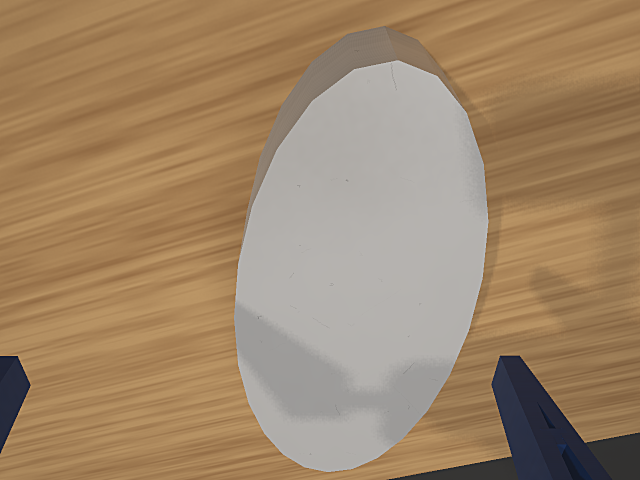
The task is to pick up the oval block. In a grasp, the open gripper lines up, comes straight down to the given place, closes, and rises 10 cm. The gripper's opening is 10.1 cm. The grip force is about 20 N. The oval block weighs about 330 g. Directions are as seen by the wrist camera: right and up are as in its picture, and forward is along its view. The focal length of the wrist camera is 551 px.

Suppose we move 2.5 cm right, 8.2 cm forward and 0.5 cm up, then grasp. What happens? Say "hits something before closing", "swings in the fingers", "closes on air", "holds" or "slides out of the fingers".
holds

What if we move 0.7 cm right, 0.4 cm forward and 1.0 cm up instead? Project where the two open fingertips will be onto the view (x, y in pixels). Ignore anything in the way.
(68, 320) and (522, 320)
